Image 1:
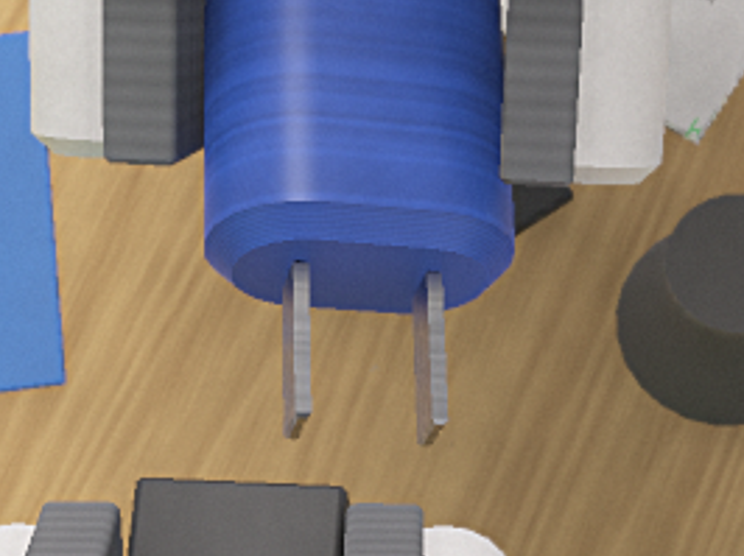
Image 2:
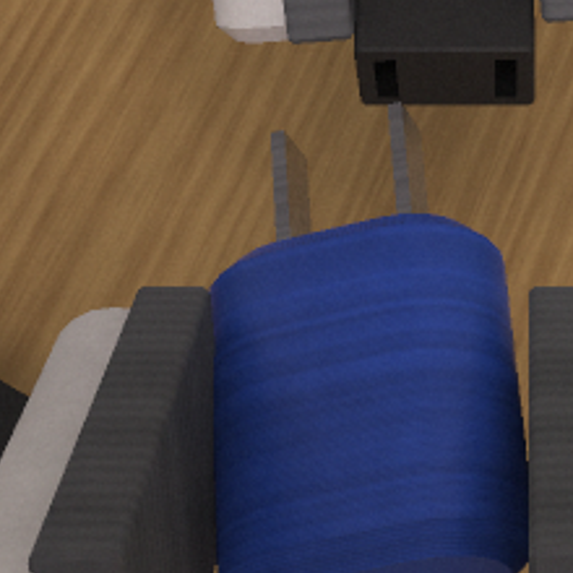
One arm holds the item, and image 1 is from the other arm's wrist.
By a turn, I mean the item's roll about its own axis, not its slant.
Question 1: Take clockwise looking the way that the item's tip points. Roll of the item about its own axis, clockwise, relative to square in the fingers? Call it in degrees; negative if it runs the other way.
-16
